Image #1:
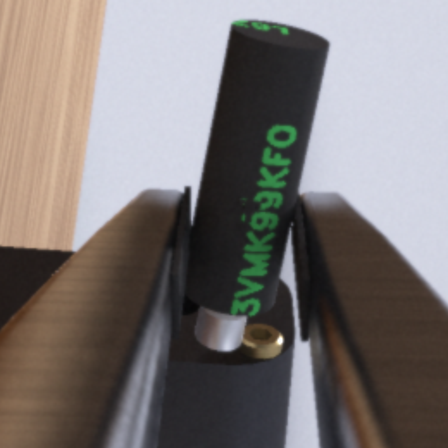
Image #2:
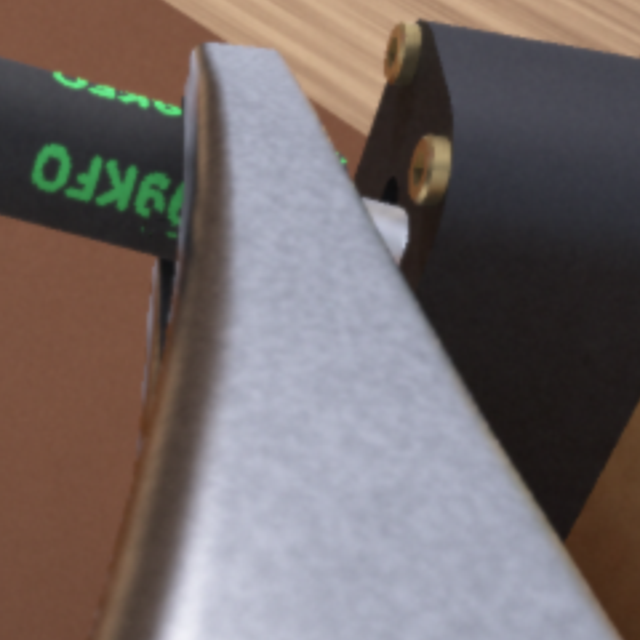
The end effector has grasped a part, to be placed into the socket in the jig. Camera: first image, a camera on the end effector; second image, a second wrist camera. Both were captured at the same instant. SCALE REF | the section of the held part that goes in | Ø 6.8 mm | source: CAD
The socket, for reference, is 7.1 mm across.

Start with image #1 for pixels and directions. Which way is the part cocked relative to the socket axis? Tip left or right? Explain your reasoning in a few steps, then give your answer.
Tip at (217, 338)
30 mm back along its center line: (258, 140)
If it were straight, that would be at (232, 138)
The difference has a component of 26.4 px right
At about 7.34 px/mm, that's 26.4 / 7.34 = 3.6 mm
Its back end leans asin(3.6 / 30) = 7° that way, so its tip points left
=> Left
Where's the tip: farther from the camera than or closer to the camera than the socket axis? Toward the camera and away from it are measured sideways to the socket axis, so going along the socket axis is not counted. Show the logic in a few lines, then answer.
Image #1: tip at (217, 338), socket at (178, 304)
Image #2: tip at (393, 244), socket at (387, 210)
Let g be the gap along the axis, d the offset away from image #1's camera, and s the offset to the right in image #1
s ≈ 6.3 mm
In image #1 it looks -4.3 mm out along the axis: 0.88 g + 0.48 d - 0.01 s = -4.3
In image #2 it looks 3.0 mm across the axis (down is positive): -0.56 d - 0.83 s = 3.0
Solving: g = 3.2 mm, d = -14.7 mm
=> Closer
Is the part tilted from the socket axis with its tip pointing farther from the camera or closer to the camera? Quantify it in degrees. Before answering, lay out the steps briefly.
If it were straight, the part would be seen about 60° from end-on
It's seen about 61° from end-on
Its back end leans 61 - 60 = 1° farther from the camera, so its tip points closer to the camera
=> 1° closer
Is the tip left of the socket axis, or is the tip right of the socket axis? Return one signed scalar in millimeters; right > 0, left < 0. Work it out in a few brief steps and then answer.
Tip at (217, 338), socket at (178, 304)
Gap along the axis ≈ 3.0 mm
Pushed straight in, it lands at (216, 357)
Its miss has a component of 41.8 px right
Scale that way ≈ 6.69 px/mm
Offset = 41.8 / 6.69 = 6.2 mm
=> +6.2
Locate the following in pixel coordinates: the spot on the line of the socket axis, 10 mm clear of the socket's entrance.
(181, 244)
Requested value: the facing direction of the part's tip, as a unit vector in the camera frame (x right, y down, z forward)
[-0.19, 0.96, 0.19]
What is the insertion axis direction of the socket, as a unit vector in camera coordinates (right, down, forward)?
[-0.07, 0.98, 0.21]
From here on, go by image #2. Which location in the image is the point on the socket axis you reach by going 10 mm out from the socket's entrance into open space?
(292, 195)
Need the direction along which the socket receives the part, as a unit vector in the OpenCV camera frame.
[0.98, 0.15, 0.12]
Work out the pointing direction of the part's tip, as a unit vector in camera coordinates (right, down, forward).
[0.95, 0.25, 0.18]
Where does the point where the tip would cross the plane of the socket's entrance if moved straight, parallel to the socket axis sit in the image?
(424, 249)
